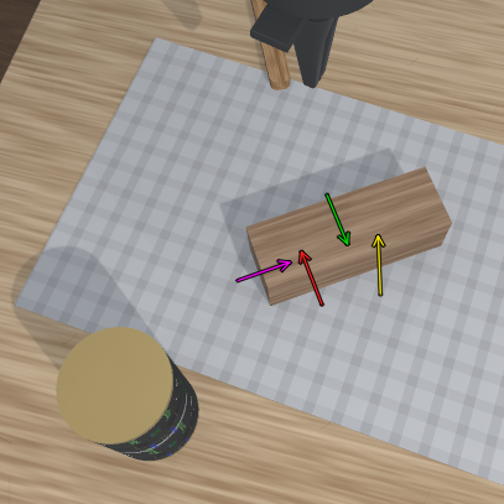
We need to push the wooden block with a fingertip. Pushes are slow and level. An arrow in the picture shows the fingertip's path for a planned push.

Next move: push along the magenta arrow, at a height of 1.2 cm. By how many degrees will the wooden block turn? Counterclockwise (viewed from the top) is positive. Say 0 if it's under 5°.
0
